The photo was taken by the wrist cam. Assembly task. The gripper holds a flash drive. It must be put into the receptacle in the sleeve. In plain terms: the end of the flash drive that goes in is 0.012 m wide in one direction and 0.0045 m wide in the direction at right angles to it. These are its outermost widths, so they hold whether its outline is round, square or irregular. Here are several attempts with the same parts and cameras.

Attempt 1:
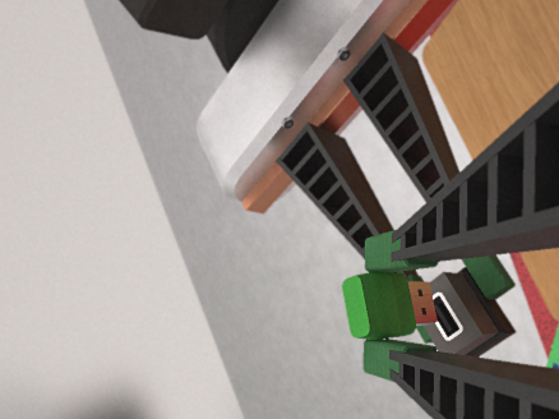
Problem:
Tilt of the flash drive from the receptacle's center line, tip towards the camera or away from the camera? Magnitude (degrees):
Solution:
7 deg towards
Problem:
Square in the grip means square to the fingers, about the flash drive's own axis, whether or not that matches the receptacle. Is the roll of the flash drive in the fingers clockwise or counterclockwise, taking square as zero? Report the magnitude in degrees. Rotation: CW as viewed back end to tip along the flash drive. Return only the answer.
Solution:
13 deg counterclockwise
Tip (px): (427, 303)
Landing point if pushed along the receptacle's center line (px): (444, 303)

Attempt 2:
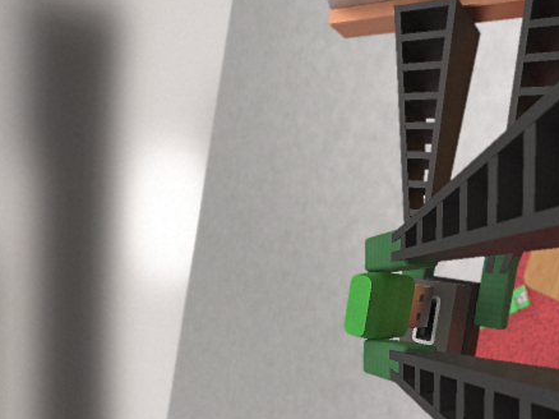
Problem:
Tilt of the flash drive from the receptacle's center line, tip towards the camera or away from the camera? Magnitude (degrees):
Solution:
9 deg towards
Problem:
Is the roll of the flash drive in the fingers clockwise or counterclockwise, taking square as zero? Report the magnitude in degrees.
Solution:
11 deg clockwise
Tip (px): (424, 305)
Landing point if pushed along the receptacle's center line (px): (426, 305)

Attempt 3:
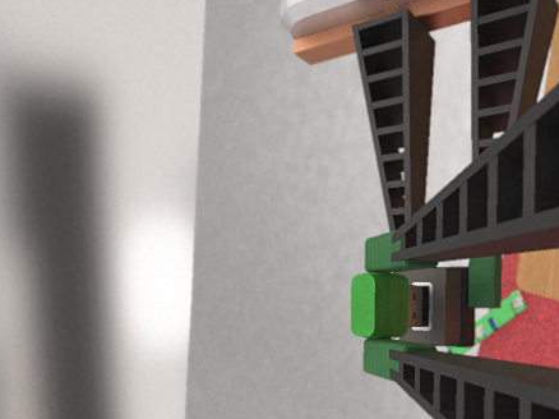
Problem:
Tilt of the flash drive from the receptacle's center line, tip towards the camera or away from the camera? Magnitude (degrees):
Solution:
0 deg
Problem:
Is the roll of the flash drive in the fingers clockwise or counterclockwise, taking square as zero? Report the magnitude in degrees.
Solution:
0 deg
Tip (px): (415, 306)
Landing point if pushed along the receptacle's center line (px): (421, 306)

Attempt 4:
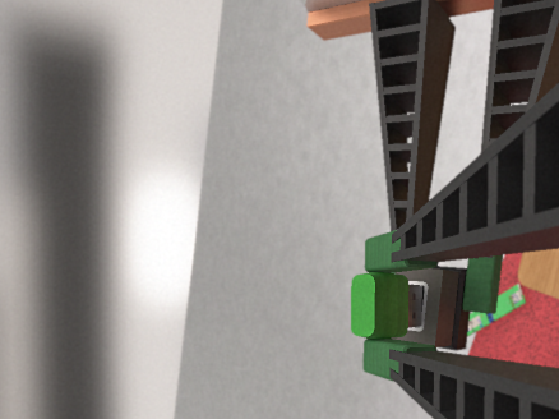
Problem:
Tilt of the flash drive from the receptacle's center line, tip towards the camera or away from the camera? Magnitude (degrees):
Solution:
0 deg
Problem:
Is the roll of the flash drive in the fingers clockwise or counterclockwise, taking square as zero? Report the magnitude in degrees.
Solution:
0 deg
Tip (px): (415, 306)
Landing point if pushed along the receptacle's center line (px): (415, 306)

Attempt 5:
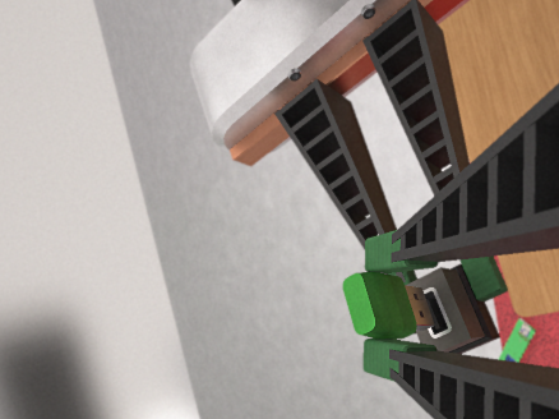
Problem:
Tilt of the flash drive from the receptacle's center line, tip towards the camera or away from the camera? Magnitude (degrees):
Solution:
7 deg towards
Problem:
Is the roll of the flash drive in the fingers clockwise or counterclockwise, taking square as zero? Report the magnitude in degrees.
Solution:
23 deg counterclockwise
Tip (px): (422, 309)
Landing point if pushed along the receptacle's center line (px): (428, 309)

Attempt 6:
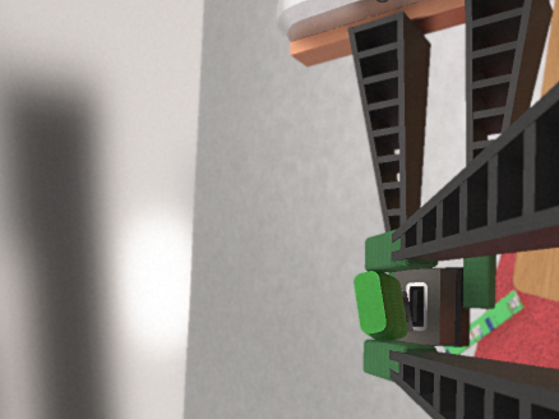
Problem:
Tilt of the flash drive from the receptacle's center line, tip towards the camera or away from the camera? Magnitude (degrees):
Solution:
11 deg away
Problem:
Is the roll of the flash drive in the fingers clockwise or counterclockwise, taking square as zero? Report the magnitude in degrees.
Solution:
12 deg counterclockwise
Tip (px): (403, 312)
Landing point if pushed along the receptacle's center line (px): (411, 312)

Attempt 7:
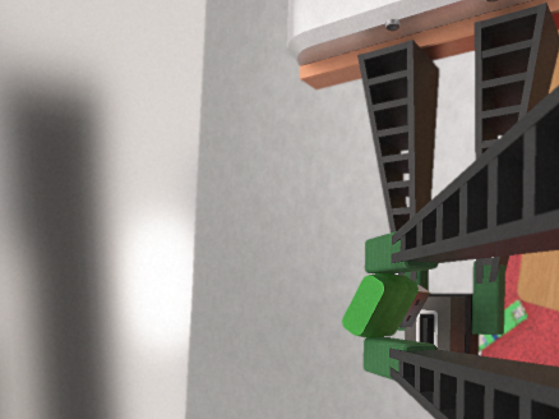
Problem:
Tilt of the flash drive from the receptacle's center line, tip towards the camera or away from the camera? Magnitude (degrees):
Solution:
0 deg
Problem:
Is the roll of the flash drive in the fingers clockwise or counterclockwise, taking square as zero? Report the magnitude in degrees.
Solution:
30 deg clockwise
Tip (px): (415, 306)
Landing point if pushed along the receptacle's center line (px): (427, 306)

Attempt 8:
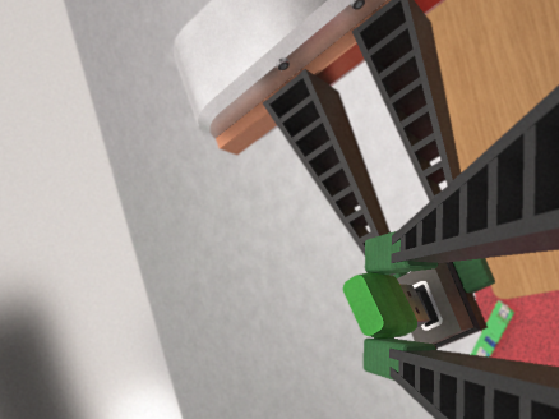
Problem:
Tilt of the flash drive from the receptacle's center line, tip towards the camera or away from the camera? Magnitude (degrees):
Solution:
2 deg towards
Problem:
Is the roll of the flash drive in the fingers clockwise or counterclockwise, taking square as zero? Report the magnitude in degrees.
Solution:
29 deg counterclockwise
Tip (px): (415, 306)
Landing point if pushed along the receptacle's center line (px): (424, 305)
